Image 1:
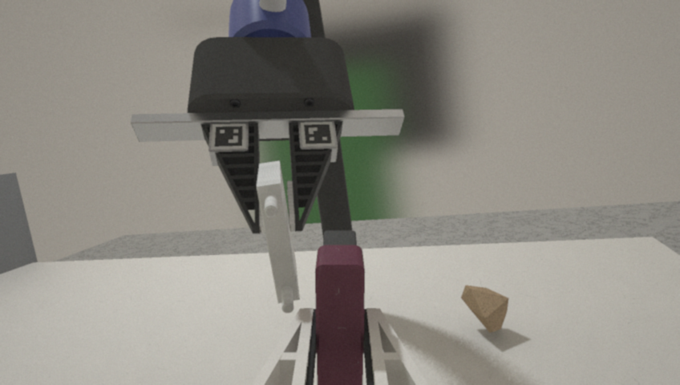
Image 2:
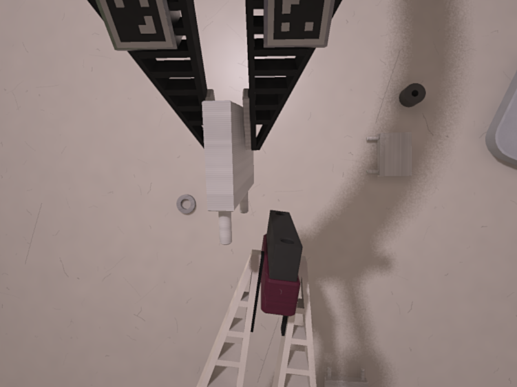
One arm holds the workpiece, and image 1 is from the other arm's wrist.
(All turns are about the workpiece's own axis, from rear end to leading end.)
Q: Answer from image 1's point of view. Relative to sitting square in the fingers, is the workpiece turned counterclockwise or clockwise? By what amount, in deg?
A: 6° counterclockwise

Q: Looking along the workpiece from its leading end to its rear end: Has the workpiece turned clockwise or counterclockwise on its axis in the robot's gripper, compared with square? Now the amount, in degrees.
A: 6° counterclockwise

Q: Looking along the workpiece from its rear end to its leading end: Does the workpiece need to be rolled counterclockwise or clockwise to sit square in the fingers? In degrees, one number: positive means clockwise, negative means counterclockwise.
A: -6

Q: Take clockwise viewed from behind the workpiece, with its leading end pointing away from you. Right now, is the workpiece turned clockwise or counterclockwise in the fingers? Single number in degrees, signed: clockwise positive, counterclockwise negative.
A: 6

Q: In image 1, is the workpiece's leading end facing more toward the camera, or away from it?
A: Toward
